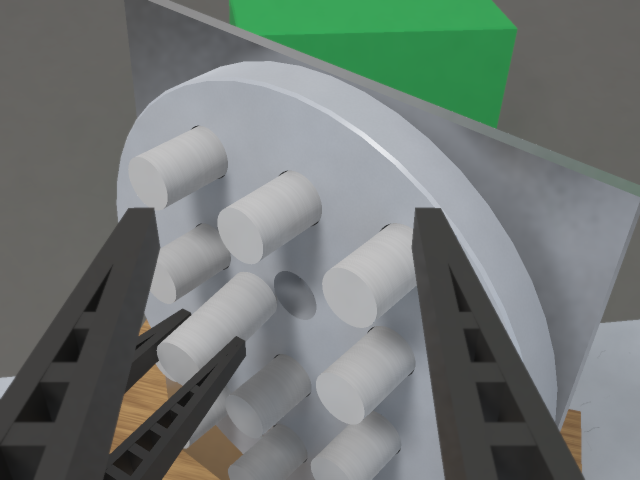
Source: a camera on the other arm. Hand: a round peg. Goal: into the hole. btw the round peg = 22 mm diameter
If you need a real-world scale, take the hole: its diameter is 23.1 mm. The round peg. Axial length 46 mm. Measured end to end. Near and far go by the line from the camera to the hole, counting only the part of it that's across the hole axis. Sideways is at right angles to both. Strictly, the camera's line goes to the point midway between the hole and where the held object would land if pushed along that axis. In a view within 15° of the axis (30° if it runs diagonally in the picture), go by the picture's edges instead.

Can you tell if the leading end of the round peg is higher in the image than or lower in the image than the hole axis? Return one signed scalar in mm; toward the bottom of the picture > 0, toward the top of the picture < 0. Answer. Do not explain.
-10.1

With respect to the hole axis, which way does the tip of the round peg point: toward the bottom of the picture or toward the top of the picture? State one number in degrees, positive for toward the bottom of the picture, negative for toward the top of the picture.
-7

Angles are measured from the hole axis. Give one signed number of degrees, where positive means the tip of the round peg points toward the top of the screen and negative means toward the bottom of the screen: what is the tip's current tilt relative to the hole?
7

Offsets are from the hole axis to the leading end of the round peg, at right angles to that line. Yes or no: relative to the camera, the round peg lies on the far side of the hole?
Yes

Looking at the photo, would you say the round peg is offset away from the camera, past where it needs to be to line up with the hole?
Yes

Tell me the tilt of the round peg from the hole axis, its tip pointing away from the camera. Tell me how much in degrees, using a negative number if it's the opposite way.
1
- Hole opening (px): [294, 295]
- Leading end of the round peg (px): [254, 294]
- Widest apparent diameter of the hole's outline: 56 px
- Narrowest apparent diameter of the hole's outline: 32 px
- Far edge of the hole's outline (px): [281, 304]
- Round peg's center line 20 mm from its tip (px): [224, 323]
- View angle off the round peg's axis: 56°
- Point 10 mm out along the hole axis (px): [278, 307]
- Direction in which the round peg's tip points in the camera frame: [0.55, -0.54, 0.64]
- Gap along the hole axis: 11.8 mm
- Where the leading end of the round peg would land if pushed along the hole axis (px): [274, 280]
